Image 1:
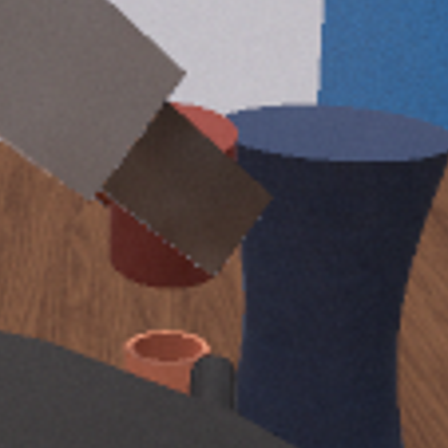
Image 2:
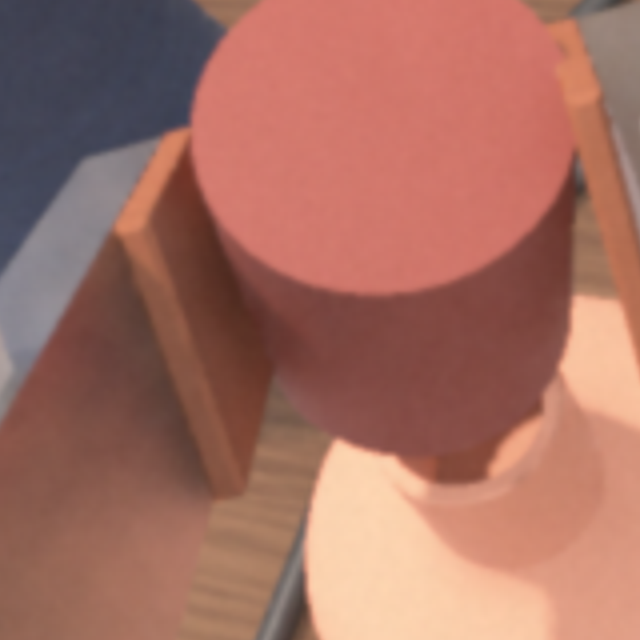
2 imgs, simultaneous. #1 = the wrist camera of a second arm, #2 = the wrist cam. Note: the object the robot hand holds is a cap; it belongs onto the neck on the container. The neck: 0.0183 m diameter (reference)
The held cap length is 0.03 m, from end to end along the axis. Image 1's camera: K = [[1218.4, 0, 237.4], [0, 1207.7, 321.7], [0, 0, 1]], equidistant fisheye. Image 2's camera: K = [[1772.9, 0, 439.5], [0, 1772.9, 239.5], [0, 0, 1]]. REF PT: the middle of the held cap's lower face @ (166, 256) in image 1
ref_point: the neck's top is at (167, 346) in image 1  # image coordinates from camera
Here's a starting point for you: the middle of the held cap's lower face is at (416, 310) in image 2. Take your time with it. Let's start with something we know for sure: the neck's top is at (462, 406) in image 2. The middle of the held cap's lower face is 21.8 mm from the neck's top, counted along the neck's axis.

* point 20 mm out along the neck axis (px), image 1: (169, 260)
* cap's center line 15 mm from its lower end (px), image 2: (401, 224)
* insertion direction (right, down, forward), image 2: [0.29, 0.47, 0.83]
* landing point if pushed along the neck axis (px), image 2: (489, 419)
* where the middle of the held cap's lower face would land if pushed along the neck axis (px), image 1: (164, 352)
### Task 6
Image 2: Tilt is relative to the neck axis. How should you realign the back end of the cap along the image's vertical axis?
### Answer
Tilt it up
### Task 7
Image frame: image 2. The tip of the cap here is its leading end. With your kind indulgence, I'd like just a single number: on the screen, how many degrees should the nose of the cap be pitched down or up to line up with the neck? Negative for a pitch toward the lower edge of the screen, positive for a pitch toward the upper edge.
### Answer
-3°
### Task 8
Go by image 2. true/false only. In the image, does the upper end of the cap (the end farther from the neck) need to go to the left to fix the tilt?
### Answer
true
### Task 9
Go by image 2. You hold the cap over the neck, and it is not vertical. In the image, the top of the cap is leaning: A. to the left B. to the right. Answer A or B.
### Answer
B
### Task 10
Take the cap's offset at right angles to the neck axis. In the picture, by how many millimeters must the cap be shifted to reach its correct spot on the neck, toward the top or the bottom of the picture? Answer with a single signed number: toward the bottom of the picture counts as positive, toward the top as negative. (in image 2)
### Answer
-2 mm
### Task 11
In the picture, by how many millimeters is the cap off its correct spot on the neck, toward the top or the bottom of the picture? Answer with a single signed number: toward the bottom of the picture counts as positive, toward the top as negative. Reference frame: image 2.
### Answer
+2 mm
